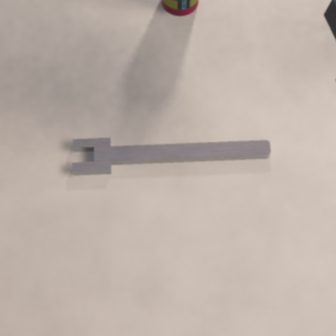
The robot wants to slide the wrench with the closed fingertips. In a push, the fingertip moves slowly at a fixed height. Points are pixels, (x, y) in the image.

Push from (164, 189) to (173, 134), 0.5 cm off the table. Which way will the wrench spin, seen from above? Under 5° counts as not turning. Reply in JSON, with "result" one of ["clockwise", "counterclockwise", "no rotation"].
{"result": "counterclockwise"}
